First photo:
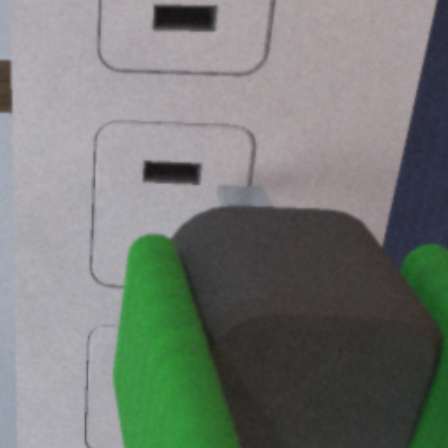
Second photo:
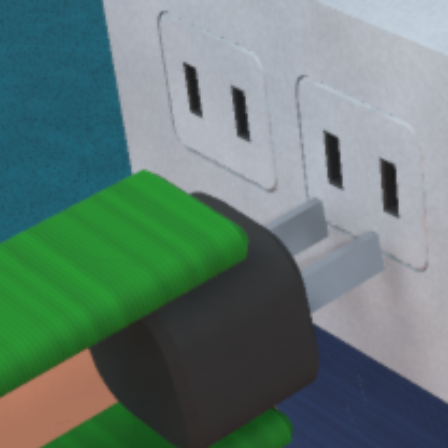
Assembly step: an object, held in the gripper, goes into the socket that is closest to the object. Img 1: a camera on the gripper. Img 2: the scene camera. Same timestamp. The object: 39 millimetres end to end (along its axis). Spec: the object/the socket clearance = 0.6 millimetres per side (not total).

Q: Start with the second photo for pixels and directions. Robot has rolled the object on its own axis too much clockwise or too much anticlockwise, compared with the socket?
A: clockwise
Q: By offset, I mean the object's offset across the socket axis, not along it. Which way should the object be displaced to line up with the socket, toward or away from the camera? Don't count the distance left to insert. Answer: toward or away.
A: toward
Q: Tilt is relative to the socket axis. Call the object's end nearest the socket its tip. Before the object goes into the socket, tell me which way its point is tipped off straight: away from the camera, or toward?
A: Toward
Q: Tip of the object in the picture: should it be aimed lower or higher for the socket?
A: lower
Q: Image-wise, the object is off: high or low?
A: Low
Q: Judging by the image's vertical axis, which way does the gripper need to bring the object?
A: Up
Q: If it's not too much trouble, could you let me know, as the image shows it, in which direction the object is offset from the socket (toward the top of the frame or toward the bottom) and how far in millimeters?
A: Toward the bottom of the frame, 7.1 mm
